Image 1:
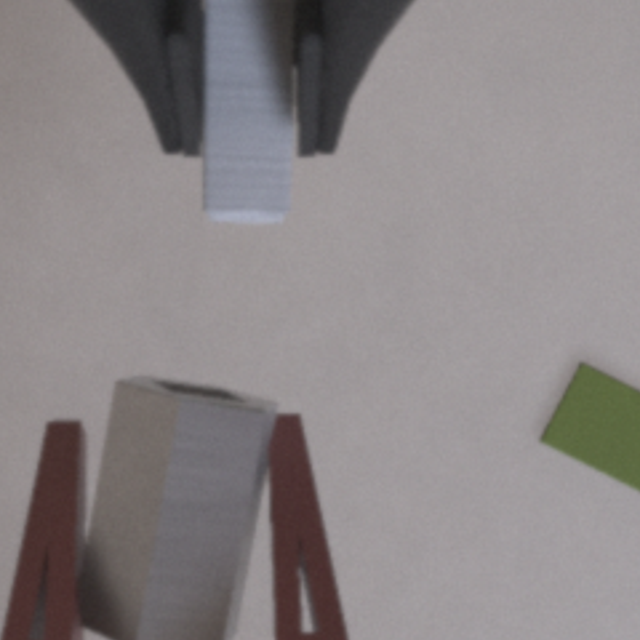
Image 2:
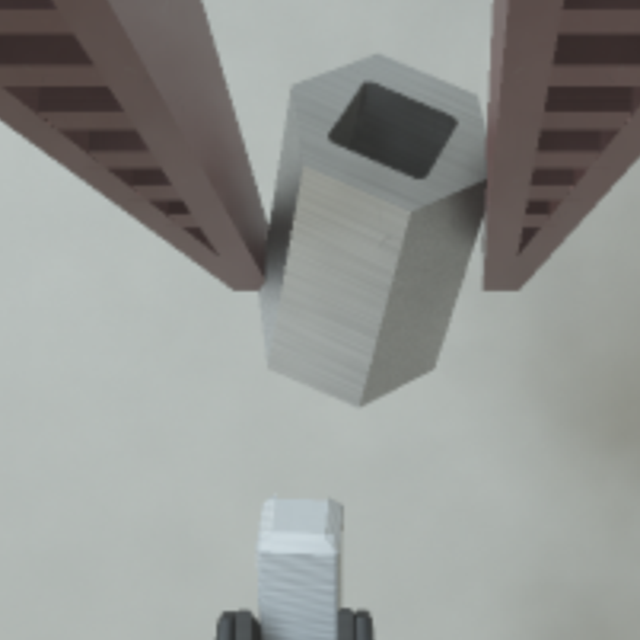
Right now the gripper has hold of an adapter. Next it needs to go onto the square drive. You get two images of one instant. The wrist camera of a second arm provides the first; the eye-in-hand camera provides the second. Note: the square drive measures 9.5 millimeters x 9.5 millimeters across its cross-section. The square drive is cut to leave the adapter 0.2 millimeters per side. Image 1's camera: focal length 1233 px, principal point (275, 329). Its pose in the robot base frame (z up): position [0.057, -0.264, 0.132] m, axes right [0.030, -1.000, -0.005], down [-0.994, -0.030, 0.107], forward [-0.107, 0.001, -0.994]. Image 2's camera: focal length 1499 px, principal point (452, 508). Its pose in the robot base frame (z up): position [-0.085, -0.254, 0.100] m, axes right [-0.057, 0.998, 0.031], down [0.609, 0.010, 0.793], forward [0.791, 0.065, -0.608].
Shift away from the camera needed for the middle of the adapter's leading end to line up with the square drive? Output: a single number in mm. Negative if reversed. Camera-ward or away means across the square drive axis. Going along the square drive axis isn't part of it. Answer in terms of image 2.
-3.4
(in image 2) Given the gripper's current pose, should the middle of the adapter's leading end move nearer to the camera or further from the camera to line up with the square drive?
nearer
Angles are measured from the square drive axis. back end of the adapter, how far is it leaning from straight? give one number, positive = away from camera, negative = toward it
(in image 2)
-17°
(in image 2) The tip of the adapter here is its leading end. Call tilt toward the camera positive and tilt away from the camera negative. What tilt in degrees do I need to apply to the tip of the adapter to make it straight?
+17°
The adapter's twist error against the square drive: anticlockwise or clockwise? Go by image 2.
The twist error is clockwise.
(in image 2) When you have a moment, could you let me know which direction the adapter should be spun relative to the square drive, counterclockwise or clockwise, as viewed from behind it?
Counterclockwise
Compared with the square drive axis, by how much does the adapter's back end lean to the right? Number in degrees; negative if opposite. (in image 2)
8
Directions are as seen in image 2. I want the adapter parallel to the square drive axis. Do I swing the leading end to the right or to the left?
right
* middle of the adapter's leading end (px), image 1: (199, 391)
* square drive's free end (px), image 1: (245, 215)
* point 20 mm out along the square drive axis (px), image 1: (242, 382)
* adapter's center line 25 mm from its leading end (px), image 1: (162, 594)
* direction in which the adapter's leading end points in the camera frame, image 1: [0.18, -0.98, -0.05]
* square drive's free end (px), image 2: (300, 516)
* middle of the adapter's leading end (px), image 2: (345, 332)
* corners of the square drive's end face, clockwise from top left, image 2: (269, 493), (336, 496), (331, 539), (263, 536)
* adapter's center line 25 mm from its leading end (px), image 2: (386, 162)
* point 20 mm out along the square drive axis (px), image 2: (297, 371)
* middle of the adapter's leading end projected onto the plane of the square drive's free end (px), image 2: (345, 497)
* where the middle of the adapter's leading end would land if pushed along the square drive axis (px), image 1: (201, 205)
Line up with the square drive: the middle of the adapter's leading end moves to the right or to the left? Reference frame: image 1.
right
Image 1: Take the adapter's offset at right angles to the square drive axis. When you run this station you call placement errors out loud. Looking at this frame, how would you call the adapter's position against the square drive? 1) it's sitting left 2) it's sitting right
1
